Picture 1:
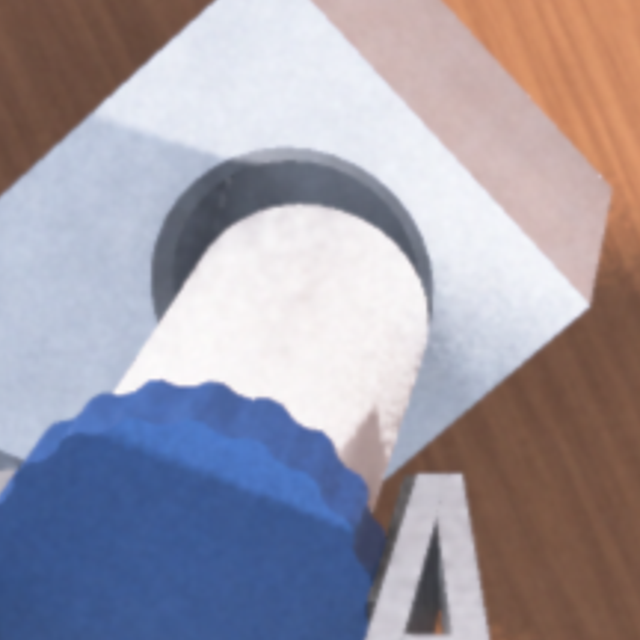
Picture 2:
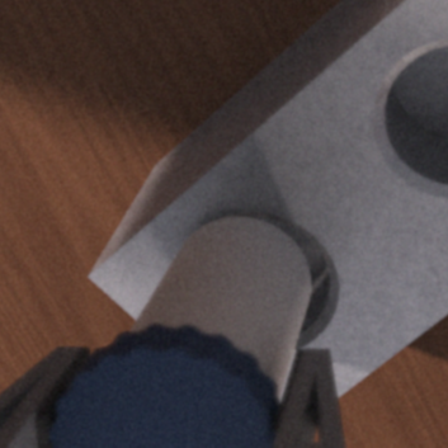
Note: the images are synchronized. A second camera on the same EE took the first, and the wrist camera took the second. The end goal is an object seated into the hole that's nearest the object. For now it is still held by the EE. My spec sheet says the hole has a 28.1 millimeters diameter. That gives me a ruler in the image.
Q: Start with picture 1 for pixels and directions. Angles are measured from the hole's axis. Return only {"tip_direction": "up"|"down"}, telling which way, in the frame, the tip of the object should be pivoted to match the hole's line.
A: {"tip_direction": "down"}

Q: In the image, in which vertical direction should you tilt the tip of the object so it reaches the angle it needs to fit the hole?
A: Down

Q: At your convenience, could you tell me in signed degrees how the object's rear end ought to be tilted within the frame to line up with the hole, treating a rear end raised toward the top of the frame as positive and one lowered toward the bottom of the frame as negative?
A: +5.4°

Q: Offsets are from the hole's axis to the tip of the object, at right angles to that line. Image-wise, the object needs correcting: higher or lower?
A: Higher

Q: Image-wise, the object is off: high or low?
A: Low

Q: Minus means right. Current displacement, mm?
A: -2.4 mm
